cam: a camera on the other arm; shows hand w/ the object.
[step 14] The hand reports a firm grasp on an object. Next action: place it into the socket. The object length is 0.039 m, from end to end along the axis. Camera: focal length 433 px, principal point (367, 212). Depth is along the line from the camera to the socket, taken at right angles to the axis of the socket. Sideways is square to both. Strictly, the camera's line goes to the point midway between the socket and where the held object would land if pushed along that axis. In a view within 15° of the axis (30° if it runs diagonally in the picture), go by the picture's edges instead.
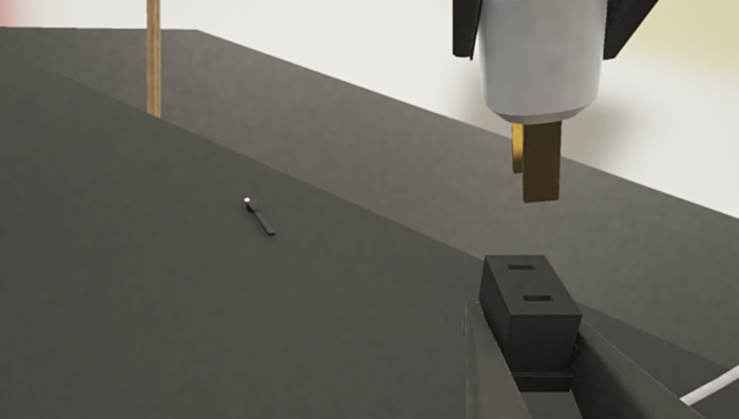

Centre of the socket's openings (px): (529, 281)
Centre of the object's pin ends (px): (533, 185)
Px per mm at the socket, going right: 4.3
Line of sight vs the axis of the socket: 56°
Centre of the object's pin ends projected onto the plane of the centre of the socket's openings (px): (511, 300)
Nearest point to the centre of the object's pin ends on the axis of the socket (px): (553, 171)
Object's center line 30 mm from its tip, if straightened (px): (565, 26)

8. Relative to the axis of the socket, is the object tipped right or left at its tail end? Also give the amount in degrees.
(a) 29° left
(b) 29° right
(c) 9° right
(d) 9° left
d

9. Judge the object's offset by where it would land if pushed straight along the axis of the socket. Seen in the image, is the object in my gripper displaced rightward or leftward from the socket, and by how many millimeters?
Leftward, 3.2 mm

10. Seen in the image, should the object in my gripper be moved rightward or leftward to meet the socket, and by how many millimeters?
Rightward, 3.2 mm

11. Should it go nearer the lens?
No

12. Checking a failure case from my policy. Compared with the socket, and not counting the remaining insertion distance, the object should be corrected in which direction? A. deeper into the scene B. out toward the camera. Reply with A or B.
A

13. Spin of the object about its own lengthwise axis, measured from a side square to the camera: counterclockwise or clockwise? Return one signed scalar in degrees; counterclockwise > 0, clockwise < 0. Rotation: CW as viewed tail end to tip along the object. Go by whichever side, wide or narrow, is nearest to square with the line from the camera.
+11

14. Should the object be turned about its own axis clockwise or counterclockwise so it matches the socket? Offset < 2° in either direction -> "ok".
Counterclockwise

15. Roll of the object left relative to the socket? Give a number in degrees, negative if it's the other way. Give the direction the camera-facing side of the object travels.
+8

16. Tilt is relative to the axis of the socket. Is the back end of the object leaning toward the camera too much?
Yes

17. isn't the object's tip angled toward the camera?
no
